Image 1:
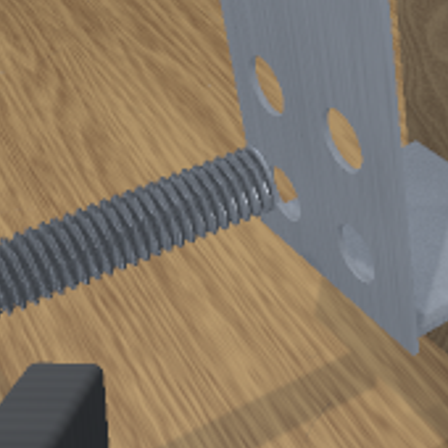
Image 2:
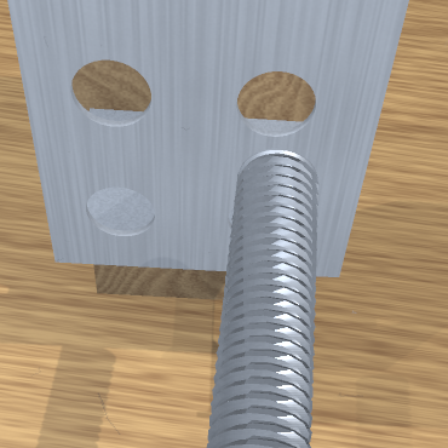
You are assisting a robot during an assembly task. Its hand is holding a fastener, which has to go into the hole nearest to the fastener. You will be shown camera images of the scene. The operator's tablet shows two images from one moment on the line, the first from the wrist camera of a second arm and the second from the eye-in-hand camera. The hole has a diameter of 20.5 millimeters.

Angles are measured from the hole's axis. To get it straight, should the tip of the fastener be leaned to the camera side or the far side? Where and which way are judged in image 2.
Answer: Lean it 2.1° to the camera side.
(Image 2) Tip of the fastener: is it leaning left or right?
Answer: Right.
